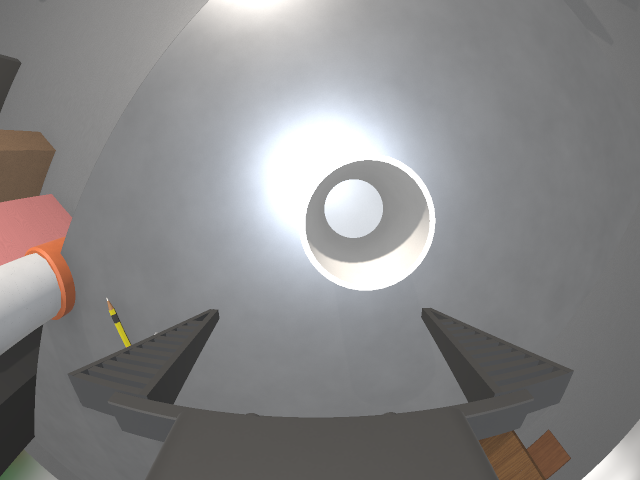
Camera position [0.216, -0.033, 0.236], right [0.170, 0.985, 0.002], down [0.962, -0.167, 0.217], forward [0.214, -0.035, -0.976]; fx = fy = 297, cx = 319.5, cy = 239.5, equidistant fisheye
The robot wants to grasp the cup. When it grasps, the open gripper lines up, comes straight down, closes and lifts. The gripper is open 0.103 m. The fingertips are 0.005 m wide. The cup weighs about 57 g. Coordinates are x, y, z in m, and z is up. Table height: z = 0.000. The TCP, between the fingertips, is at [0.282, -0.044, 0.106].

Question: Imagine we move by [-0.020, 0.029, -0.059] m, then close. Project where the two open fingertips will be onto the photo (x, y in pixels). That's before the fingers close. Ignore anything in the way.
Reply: [279, 241] and [431, 240]

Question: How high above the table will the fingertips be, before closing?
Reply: 0.047 m

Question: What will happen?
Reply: It's held firmly, and lifts cleanly.

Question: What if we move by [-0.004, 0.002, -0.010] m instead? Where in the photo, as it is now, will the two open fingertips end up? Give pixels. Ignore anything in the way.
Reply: [225, 298] and [419, 297]

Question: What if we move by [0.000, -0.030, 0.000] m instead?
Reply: [169, 318] and [363, 324]
